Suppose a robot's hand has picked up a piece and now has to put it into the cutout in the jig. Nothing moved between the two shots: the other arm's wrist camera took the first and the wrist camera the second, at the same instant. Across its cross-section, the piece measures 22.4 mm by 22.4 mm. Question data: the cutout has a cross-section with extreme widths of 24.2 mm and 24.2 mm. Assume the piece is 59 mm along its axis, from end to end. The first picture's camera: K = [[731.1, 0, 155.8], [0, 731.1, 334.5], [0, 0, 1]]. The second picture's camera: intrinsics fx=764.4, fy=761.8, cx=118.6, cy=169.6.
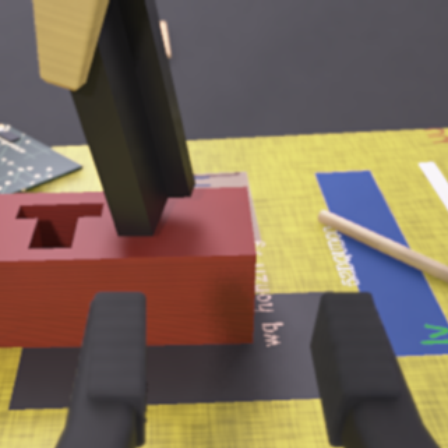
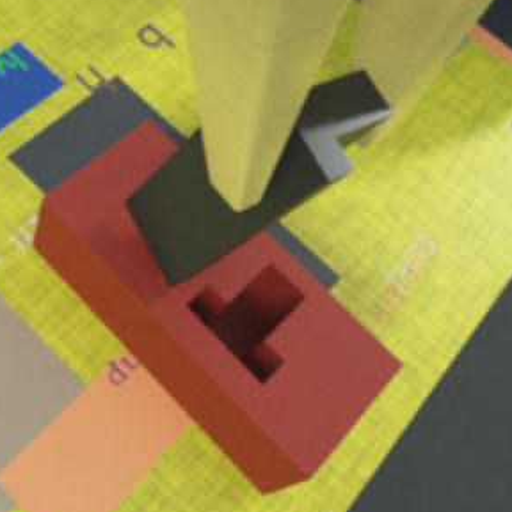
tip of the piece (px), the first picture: (146, 209)
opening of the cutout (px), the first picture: (56, 225)
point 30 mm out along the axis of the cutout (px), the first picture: (39, 118)
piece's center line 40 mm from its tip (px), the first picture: (106, 69)
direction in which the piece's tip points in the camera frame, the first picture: [0.22, 0.69, 0.69]
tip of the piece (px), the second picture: (183, 228)
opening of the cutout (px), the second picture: (257, 311)
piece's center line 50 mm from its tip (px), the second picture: (308, 129)
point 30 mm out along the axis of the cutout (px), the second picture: (308, 261)
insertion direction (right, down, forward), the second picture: [-0.19, 0.49, 0.85]
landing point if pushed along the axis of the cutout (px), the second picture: (179, 235)
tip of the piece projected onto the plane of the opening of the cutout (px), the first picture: (147, 222)
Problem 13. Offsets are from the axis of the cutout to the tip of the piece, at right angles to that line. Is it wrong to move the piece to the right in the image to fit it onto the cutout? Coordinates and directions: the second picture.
No
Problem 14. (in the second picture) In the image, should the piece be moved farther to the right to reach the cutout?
Yes
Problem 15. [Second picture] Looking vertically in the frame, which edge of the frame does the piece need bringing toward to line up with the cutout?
The bottom edge
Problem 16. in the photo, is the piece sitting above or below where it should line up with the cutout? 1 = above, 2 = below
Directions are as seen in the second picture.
1
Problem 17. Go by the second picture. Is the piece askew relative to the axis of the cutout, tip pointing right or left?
left
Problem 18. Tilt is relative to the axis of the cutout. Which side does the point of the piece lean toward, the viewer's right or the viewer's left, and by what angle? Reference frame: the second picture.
The viewer's left, 12°
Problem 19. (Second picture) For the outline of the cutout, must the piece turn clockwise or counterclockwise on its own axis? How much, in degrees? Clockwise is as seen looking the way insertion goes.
counterclockwise, 14°
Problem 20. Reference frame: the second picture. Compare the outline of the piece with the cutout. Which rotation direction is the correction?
Counterclockwise
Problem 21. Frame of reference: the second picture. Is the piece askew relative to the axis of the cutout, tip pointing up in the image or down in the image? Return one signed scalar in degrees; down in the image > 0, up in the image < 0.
-2
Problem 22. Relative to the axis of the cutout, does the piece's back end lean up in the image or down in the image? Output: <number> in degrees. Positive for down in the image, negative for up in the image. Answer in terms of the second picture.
2
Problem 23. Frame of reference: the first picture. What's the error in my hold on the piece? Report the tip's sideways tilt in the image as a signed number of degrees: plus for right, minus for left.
11°
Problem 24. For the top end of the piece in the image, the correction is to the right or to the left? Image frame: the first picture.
right
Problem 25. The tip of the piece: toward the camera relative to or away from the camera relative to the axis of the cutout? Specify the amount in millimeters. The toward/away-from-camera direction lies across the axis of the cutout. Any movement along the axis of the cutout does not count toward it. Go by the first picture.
toward, 3.3 mm
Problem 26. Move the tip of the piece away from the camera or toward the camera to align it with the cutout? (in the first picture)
away
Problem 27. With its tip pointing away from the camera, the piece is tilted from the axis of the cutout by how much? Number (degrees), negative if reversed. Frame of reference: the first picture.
5
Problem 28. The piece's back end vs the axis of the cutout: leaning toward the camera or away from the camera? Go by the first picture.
toward
